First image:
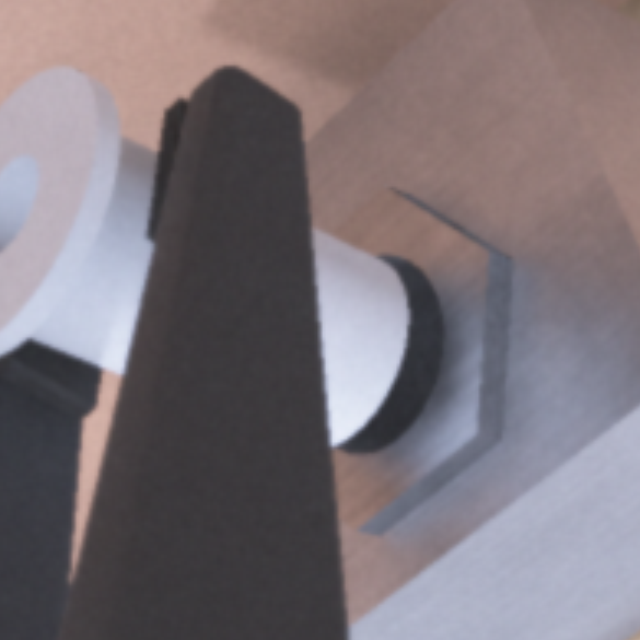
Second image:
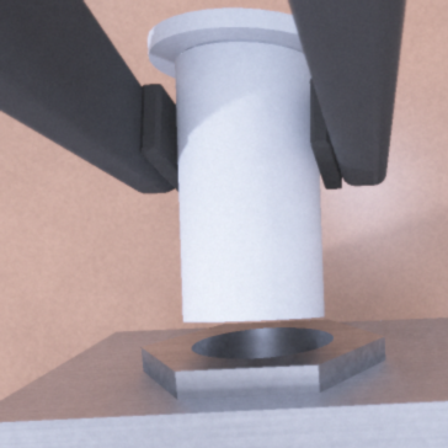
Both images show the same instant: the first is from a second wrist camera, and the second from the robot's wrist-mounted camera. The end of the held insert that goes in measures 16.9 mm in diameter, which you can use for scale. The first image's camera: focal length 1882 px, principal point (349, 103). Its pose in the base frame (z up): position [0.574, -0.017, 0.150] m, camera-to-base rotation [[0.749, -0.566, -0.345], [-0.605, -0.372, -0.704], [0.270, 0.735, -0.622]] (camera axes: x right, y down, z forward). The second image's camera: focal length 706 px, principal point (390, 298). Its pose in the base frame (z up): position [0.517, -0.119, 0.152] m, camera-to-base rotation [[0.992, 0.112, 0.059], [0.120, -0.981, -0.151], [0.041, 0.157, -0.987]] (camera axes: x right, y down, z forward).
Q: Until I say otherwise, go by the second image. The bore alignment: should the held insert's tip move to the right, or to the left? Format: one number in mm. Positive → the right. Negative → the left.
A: 0.8

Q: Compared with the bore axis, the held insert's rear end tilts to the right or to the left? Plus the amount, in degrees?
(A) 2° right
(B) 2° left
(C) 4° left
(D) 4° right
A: A

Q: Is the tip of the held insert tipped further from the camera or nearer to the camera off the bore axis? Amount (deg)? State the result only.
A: 9° nearer

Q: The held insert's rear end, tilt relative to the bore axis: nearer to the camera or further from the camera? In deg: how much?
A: 9° further
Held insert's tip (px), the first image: (339, 351)
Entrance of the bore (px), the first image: (370, 353)
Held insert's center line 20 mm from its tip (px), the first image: (149, 268)
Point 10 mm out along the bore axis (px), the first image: (283, 329)
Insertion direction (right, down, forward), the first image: [0.71, 0.28, 0.64]
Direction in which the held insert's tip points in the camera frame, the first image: [0.74, 0.40, 0.54]
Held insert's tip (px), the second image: (255, 318)
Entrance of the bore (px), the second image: (263, 341)
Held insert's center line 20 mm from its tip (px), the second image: (249, 155)
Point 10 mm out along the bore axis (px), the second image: (258, 260)
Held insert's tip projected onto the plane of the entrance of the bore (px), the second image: (256, 341)
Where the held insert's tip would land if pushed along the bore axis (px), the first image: (363, 358)
